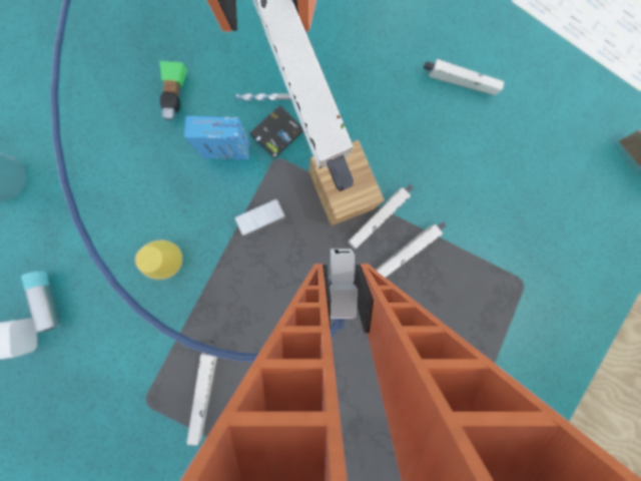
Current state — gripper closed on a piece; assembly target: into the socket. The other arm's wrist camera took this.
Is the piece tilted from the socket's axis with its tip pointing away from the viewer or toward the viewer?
Toward
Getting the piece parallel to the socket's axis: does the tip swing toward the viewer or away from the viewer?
Away
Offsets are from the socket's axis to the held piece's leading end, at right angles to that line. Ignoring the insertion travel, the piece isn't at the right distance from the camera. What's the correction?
Move it farther from the camera.
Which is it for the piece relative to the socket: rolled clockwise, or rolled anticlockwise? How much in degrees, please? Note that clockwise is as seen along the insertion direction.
0.0 degrees
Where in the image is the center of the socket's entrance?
(342, 251)
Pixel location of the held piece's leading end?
(346, 188)
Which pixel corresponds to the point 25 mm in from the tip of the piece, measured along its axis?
(316, 113)
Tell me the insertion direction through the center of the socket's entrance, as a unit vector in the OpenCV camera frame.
[0.00, 0.96, 0.27]
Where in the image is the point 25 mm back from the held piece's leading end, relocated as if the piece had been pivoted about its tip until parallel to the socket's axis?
(350, 100)
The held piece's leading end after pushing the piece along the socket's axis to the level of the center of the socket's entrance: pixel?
(344, 260)
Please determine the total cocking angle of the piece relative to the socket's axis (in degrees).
24.8
